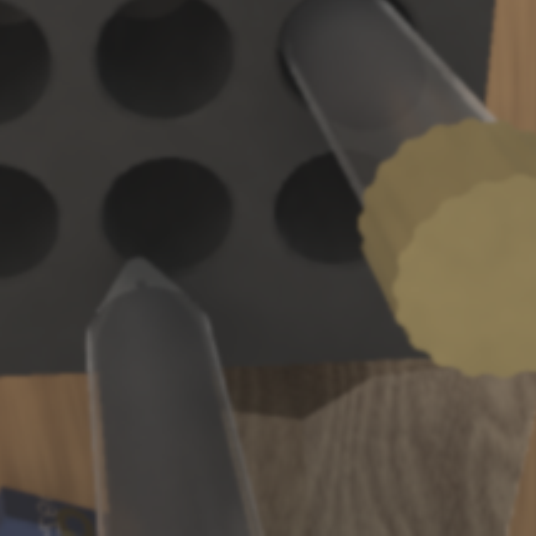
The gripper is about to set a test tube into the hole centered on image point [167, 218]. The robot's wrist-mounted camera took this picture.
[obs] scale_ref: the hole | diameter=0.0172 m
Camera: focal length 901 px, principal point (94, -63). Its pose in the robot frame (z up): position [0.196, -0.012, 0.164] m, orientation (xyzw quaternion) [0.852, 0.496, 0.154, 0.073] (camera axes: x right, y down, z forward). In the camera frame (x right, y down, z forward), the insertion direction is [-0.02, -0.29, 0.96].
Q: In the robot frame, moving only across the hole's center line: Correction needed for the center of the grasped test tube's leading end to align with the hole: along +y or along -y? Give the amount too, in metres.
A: 0.0069 m +y
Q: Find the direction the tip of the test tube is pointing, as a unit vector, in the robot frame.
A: [0.07, 0.12, -0.99]
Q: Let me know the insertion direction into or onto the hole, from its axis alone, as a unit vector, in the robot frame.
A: [0.08, 0.15, -0.99]
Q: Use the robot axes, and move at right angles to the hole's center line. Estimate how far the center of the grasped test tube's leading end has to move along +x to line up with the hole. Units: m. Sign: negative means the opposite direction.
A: -0.0050
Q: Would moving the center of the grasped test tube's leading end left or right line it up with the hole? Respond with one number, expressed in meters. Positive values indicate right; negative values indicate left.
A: 0.0048
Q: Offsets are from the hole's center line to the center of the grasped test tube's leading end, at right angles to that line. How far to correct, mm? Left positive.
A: -4.8 mm
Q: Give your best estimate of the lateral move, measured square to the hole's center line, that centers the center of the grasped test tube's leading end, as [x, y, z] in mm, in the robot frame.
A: [-5.0, 6.9, 0.7]
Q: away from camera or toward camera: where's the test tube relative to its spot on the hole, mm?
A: away from camera, 7.1 mm
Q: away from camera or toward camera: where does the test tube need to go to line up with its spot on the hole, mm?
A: toward camera, 7.1 mm
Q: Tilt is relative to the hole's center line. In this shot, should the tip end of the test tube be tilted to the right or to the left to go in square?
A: It should be tilted to the right.
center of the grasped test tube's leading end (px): (137, 270)
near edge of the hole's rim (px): (160, 160)
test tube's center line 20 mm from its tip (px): (155, 383)
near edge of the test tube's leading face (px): (136, 258)
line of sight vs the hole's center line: 34°
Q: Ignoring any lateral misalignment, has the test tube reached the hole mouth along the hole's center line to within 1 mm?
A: yes
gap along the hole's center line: 0.0002 m
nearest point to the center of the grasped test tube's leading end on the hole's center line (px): (168, 219)
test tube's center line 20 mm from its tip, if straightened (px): (149, 386)
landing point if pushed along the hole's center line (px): (137, 269)
